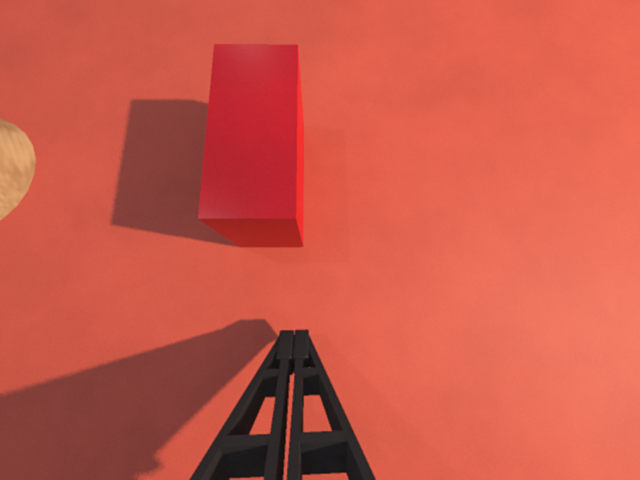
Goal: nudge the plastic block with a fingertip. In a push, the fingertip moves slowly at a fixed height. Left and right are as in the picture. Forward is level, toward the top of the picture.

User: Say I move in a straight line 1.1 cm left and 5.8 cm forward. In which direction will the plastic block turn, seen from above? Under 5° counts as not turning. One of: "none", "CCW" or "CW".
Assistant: none

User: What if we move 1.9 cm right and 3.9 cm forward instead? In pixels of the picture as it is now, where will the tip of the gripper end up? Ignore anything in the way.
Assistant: (337, 250)

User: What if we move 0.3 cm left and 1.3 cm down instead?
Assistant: (289, 334)

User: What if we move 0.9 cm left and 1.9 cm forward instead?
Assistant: (275, 294)

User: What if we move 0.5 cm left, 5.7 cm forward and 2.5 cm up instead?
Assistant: (278, 195)
